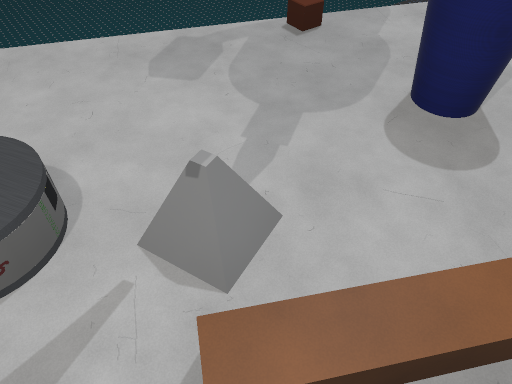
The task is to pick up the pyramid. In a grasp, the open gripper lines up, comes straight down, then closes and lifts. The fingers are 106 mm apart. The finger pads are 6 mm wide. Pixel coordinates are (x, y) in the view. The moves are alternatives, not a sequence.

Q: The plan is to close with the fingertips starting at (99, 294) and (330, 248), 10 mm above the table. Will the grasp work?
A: No.

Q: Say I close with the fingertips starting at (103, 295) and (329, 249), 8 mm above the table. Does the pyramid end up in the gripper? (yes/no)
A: no
